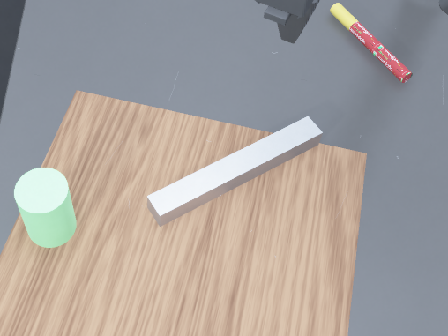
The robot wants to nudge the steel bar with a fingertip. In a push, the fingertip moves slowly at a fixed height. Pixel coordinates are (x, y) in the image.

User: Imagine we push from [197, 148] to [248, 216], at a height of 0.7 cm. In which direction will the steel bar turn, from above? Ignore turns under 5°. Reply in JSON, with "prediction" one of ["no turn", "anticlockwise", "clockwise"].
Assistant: {"prediction": "anticlockwise"}
